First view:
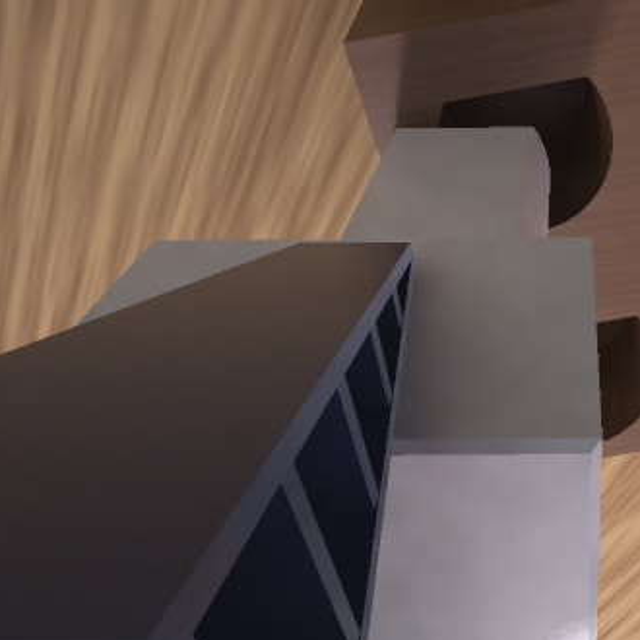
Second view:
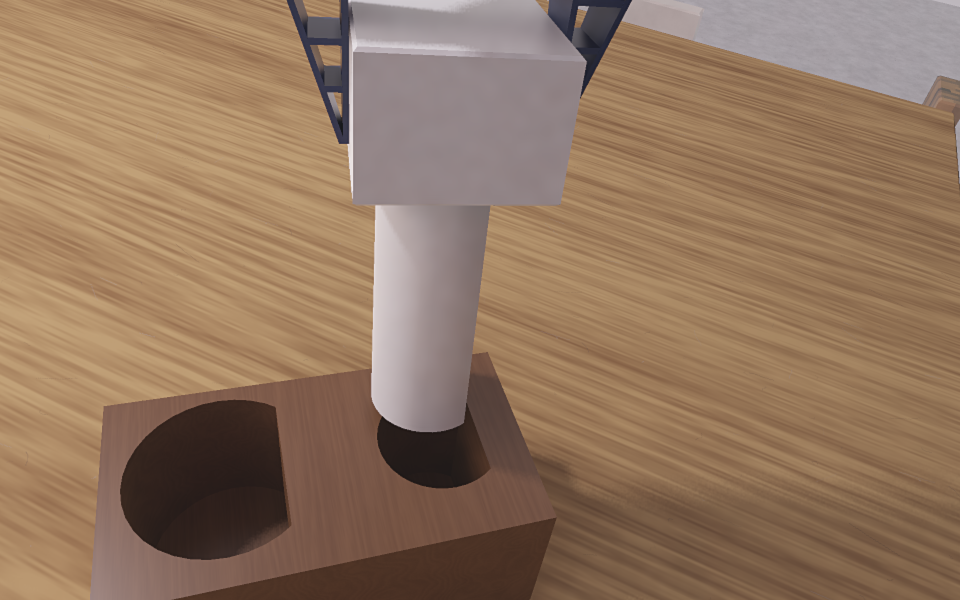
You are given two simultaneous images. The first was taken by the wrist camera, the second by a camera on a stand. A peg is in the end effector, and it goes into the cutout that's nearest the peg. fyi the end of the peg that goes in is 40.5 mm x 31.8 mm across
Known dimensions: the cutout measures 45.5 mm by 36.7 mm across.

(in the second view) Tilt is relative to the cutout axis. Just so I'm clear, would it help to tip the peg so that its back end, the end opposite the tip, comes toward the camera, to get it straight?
Yes
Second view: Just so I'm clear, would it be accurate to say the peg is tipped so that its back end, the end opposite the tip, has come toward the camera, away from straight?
No
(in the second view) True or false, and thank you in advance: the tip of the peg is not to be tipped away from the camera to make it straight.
False
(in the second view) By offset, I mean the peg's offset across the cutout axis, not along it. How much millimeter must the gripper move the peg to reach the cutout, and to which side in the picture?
7 mm to the right
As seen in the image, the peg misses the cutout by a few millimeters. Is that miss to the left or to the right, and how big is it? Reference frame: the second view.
To the left, 7 mm
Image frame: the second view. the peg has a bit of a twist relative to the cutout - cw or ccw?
cw
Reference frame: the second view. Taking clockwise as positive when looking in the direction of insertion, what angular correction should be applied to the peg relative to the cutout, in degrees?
-8°
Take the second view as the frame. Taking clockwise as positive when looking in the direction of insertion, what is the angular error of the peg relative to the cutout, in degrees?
8°
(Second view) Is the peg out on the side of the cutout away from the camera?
Yes
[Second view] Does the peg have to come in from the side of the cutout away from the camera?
Yes
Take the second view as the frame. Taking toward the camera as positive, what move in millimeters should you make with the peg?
14 mm
